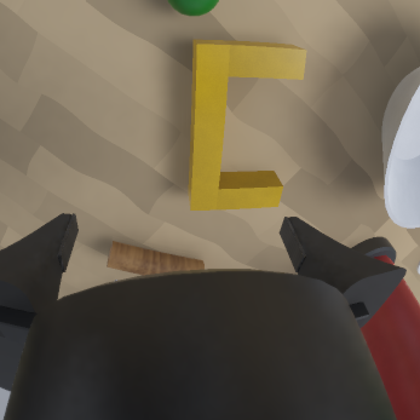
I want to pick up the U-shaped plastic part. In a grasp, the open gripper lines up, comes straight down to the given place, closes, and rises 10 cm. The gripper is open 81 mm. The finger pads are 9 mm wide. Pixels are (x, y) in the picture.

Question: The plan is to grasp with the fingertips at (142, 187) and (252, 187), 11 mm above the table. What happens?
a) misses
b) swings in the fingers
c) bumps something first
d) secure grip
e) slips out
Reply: c
